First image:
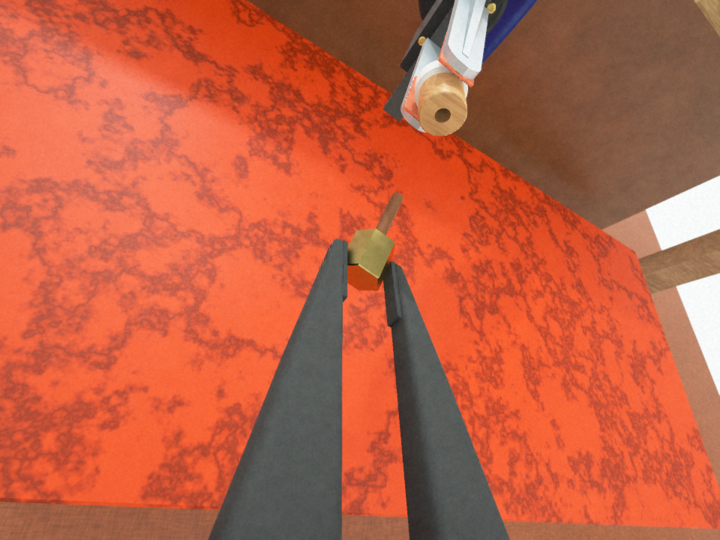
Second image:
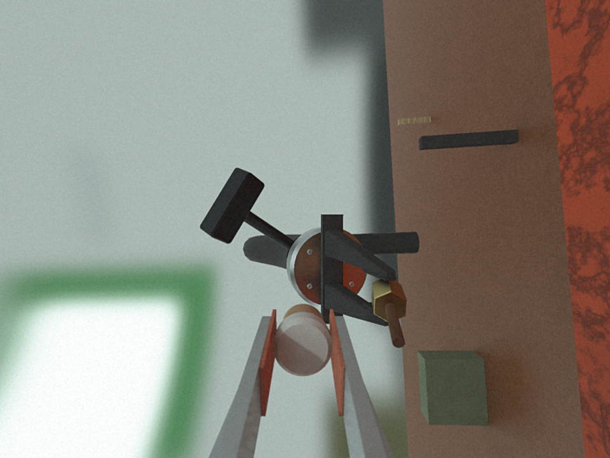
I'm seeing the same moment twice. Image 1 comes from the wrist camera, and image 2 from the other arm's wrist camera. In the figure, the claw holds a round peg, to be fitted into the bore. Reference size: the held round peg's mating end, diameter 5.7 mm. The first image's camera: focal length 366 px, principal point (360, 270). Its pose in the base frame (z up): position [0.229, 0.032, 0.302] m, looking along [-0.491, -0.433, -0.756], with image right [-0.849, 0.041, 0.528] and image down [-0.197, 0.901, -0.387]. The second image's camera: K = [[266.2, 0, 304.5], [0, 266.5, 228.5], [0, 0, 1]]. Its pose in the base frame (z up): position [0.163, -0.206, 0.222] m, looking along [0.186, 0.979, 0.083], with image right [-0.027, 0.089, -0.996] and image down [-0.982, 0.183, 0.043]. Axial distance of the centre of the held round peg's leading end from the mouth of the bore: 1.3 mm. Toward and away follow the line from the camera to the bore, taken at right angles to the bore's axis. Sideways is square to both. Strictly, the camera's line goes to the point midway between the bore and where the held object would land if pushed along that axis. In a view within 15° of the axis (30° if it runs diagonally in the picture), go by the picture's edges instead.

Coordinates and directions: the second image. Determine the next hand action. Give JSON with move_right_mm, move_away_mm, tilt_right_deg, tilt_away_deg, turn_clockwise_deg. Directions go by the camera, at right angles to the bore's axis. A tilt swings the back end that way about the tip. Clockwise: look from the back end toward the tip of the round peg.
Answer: {"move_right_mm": -36.2, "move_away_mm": -25.3, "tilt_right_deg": -15, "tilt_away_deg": 9, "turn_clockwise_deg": 0}
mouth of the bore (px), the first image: (442, 115)
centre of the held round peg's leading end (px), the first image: (397, 196)
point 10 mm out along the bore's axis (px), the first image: (443, 130)
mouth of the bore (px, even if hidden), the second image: (303, 324)
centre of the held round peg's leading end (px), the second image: (398, 343)
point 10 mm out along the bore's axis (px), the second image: (303, 316)
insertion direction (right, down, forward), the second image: [0.00, 0.01, -1.00]
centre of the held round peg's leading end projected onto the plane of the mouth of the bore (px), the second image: (399, 344)
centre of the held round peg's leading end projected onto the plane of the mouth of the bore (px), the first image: (397, 194)
